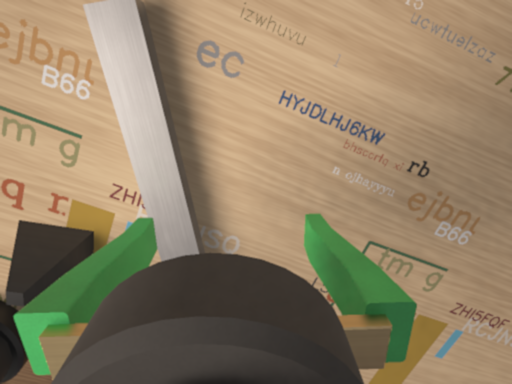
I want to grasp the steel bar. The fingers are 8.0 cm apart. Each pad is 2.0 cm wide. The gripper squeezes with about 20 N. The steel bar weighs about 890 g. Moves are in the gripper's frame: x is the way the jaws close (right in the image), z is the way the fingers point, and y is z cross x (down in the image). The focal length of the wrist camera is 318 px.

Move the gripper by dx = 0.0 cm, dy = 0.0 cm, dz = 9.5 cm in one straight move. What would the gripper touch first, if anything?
The steel bar

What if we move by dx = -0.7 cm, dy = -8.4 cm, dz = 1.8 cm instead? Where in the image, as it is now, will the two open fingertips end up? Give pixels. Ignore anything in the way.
(129, 66) and (291, 64)

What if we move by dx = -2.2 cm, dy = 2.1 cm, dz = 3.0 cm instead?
(137, 240) and (261, 237)
